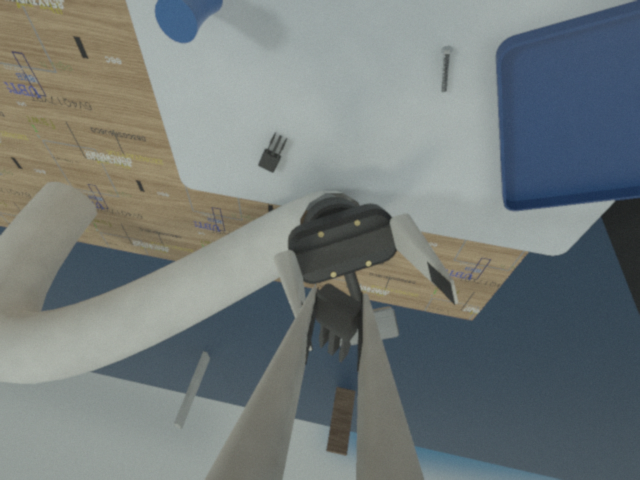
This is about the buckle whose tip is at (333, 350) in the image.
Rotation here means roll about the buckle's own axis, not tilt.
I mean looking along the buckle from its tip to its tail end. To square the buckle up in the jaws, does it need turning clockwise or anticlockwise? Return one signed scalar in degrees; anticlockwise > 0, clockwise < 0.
-31
